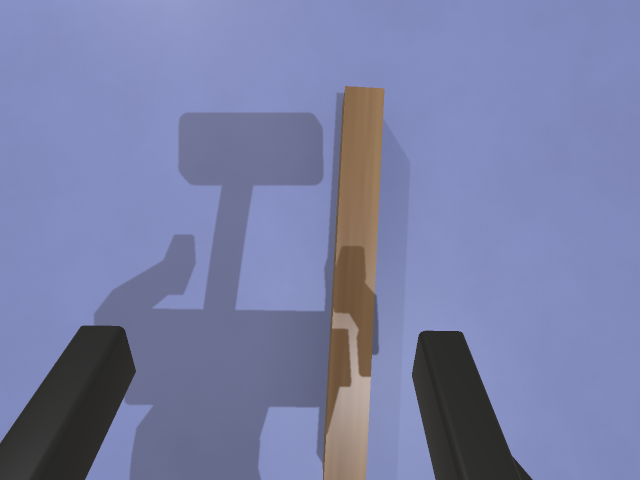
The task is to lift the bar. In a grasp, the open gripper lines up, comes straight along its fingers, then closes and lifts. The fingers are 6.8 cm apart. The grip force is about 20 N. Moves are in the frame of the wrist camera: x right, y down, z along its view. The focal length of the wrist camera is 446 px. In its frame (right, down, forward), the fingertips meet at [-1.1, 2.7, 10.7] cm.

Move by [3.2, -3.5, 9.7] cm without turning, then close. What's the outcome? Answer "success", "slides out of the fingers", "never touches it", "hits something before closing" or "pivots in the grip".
never touches it

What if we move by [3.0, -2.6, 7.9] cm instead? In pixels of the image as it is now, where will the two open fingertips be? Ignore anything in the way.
[282, 241] and [445, 244]

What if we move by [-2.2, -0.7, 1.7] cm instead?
[78, 308] and [323, 312]

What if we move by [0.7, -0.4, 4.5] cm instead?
[208, 305] and [407, 308]

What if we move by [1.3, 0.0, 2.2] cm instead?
[208, 330] and [443, 334]
